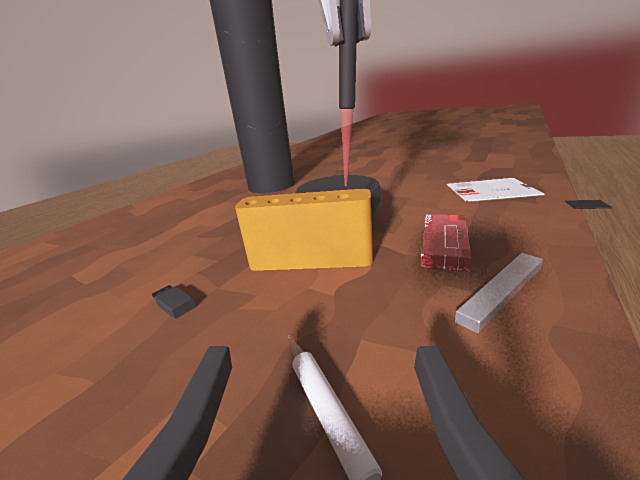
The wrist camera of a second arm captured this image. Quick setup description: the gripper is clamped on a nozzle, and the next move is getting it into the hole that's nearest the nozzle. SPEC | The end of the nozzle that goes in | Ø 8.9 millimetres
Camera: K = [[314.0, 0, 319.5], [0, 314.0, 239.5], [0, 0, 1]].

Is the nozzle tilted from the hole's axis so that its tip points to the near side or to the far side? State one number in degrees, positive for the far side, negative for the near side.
-1

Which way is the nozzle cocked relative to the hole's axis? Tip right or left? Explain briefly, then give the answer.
Tip at (345, 185)
50 mm back along its center line: (346, 115)
If it were straight, that would be at (340, 115)
The difference has a component of 6.2 px right
At about 1.46 px/mm, that's 6.2 / 1.46 = 4.2 mm
Its upper end leans asin(4.2 / 50) = 5° that way, so its tip points left
Final answer: left

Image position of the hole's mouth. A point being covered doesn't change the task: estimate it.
(343, 196)

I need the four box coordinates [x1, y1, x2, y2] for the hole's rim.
[337, 194, 350, 198]

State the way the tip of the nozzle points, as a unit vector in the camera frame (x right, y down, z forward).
[0.02, 0.90, 0.43]

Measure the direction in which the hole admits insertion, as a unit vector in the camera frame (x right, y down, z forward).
[0.11, 0.89, 0.44]

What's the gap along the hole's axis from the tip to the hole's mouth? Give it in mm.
6.7 mm

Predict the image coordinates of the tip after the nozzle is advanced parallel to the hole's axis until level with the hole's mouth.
(346, 194)
